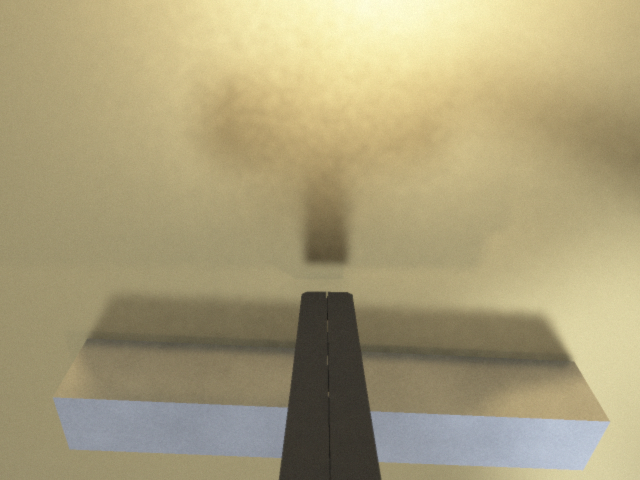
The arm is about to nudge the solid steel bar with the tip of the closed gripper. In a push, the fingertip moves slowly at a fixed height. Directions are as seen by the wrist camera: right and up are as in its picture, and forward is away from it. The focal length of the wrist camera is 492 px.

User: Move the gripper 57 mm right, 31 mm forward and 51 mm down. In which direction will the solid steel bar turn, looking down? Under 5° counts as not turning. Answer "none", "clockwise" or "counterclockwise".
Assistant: clockwise

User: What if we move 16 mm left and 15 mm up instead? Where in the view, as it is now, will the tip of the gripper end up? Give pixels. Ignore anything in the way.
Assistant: [267, 243]

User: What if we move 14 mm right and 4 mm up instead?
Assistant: [378, 284]
